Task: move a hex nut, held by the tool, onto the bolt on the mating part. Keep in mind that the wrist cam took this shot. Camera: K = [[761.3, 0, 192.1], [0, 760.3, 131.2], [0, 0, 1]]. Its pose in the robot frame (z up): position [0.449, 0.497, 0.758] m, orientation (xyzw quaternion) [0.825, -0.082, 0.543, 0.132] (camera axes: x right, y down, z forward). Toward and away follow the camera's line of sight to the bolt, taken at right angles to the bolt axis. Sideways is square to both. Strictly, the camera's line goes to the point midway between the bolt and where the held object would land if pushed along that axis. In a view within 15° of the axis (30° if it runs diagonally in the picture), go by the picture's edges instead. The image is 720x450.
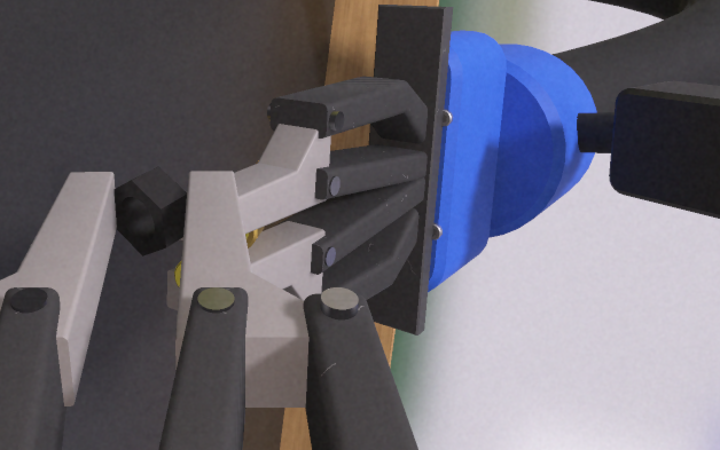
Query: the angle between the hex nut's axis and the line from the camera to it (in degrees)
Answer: 53
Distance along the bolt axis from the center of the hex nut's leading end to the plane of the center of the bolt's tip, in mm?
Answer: 4.2 mm
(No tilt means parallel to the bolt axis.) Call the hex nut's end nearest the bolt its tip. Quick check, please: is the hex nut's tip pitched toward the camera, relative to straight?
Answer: Yes
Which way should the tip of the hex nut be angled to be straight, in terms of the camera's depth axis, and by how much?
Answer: Away from the camera, 22°
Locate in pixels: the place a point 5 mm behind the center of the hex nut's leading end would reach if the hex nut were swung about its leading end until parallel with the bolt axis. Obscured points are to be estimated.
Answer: (154, 213)
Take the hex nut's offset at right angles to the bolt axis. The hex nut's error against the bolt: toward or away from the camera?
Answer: Toward
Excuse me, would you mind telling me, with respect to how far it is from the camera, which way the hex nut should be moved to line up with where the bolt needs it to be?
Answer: Farther from the camera
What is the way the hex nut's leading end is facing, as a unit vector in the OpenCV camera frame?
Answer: [0.67, -0.34, 0.66]
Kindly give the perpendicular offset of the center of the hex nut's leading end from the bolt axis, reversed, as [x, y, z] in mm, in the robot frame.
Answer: [-0.3, -16.0, 4.3]
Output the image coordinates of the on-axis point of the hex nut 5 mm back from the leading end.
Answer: (144, 214)
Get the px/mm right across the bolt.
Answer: 5.4
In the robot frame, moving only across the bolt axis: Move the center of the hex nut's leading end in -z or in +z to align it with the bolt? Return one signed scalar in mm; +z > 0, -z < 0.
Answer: 4.3
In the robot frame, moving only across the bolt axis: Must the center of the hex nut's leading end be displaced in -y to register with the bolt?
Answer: Yes
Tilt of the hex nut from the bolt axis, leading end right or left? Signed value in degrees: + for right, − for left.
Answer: 12
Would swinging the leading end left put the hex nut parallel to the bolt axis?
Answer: Yes
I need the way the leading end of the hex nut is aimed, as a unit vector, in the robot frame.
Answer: [0.94, 0.12, 0.32]
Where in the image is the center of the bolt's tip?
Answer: (193, 278)
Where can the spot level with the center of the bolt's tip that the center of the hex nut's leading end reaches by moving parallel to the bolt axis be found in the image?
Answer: (173, 195)
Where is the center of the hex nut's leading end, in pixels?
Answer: (164, 203)
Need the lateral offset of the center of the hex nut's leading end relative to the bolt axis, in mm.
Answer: 16.5
